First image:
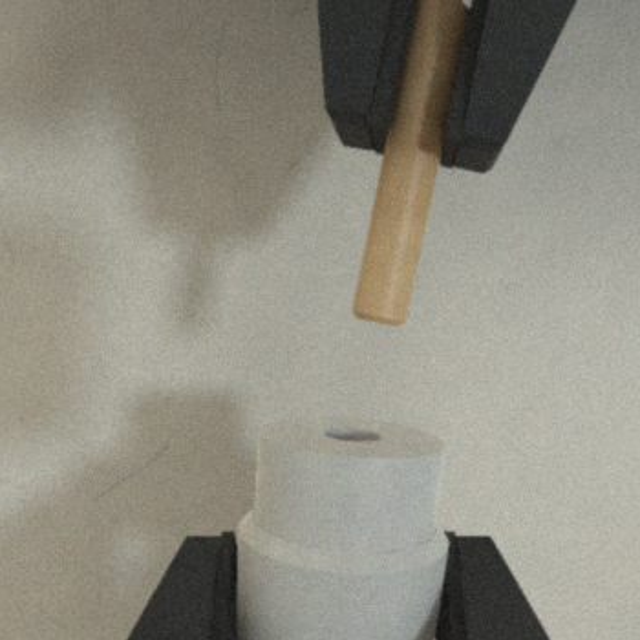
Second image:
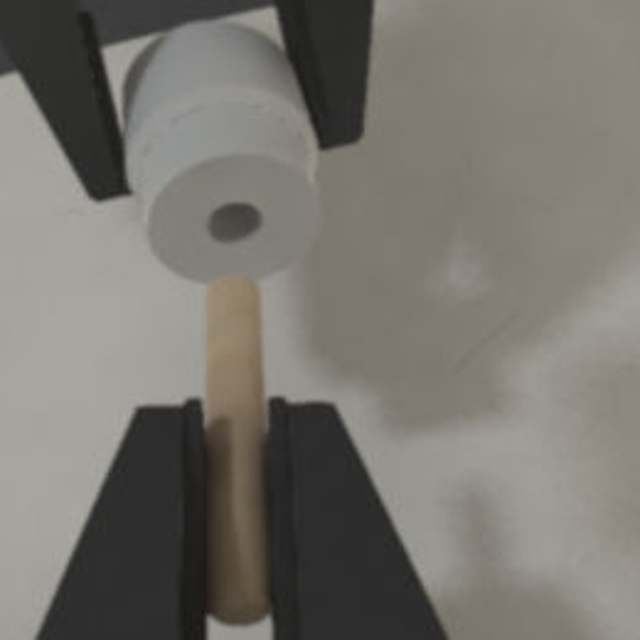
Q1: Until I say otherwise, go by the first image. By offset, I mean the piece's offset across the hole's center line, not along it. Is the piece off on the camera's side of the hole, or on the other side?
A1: the camera's side
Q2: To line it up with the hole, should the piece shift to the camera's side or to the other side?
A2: the other side
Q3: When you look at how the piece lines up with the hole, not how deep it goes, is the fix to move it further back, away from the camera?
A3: Yes
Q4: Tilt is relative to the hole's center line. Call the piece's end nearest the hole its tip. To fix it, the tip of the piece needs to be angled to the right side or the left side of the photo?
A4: It needs to be angled to the right side.
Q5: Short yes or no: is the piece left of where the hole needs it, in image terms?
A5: No
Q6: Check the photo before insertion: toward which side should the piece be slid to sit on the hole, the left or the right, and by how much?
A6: The left, 1.4 mm
